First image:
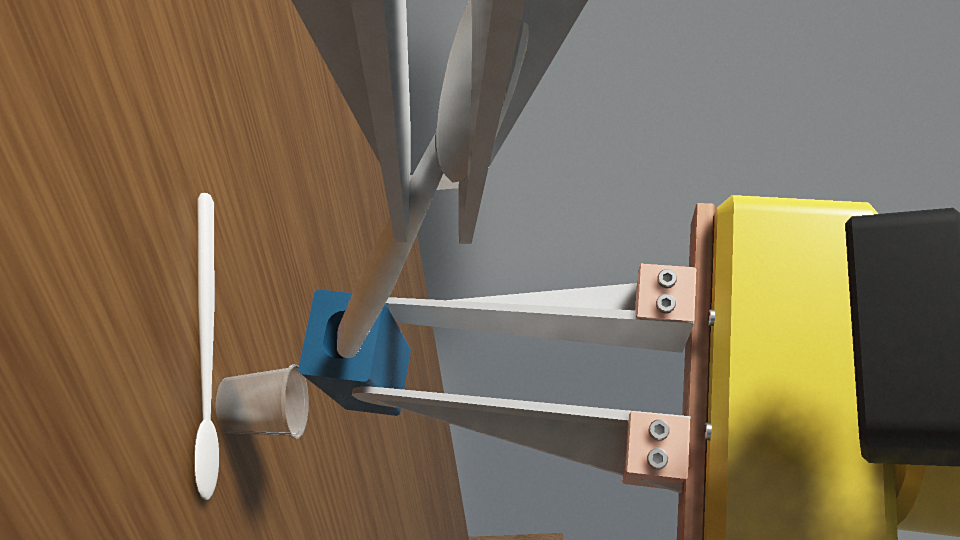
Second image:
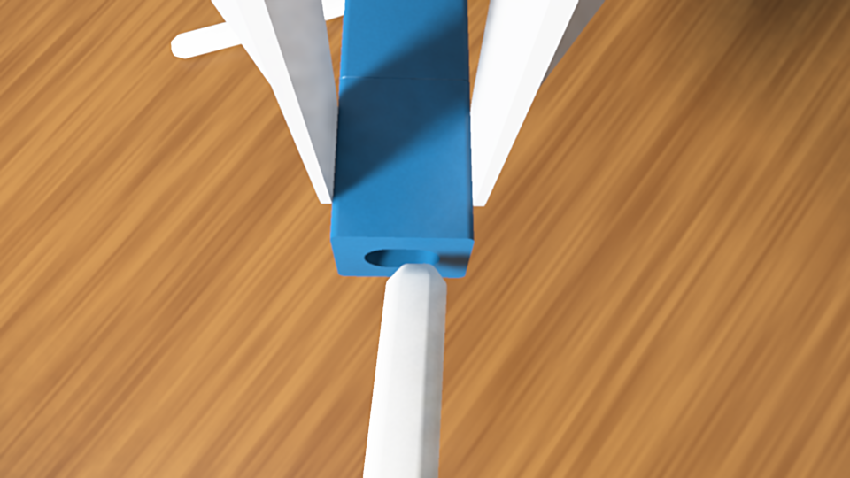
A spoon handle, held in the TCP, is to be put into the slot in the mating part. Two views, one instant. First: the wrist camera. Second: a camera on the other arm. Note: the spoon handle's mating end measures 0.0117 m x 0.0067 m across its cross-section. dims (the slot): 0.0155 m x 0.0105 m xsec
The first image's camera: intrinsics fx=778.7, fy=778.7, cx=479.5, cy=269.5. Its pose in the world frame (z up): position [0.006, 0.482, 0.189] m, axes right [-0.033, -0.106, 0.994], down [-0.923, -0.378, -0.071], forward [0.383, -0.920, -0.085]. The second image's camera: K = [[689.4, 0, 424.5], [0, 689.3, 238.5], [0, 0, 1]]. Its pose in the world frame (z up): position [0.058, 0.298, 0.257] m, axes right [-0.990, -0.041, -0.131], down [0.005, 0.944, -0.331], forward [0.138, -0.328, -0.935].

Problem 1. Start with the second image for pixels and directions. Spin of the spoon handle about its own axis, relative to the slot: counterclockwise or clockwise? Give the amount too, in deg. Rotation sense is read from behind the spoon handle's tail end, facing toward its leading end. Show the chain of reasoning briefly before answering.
Across its leading end, its midline runs from [400, 270] to [435, 269]
Matched to the slot, that would run from [400, 268] to [435, 271]
So it's rolled about 8° counterclockwise
Answer: Counterclockwise, 8 degrees
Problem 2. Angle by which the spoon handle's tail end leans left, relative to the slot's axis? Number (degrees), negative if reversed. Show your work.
Leading end at [418, 270]
30 mm back along its center line: [406, 407]
If it were straight, that would be at [416, 425]
The difference has a component of 10.8 px left
At about 5.69 px/mm, that's 10.8 / 5.69 = 1.9 mm
Its tail end leans asin(1.9 / 30) = 4° that way, so its leading end points right
Answer: 4
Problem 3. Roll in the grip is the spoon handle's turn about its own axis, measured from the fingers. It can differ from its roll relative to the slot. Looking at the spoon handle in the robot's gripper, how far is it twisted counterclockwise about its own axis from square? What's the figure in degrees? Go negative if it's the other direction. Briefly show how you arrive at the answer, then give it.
Across its leading end, its midline runs from [400, 270] to [435, 269]
Square in the fingers, that would run from [400, 270] to [435, 269]
So it's rolled about 0°
Answer: 0
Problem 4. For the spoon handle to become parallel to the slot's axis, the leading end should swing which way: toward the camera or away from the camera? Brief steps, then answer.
If it were straight, the spoon handle would be seen about 70° from end-on
It's seen about 51° from end-on
Its tail end leans 70 - 51 = 19° toward the camera, so its leading end points away from the camera
Answer: Toward
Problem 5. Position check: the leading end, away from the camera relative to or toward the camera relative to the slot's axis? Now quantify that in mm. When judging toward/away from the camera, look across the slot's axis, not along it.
Toward, 3.1 mm
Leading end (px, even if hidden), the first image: [346, 342]
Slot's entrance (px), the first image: [341, 334]
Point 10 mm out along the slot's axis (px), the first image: [333, 325]
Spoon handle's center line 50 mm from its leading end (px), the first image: [372, 289]
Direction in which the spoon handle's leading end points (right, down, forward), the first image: [-0.28, 0.35, 0.89]
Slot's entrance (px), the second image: [402, 258]
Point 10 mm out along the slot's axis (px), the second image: [401, 305]
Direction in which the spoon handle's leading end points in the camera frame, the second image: [0.06, -0.75, 0.66]
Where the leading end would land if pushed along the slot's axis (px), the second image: [418, 253]
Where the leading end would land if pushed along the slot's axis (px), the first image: [349, 345]
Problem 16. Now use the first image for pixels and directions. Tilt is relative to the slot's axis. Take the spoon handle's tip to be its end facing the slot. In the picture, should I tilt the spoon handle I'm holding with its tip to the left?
No
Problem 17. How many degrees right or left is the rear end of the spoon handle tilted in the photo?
19° right.
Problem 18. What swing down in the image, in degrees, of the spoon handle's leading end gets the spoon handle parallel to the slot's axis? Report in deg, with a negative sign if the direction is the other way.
-1
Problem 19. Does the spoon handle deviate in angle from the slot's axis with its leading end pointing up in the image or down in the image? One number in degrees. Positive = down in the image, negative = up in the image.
1
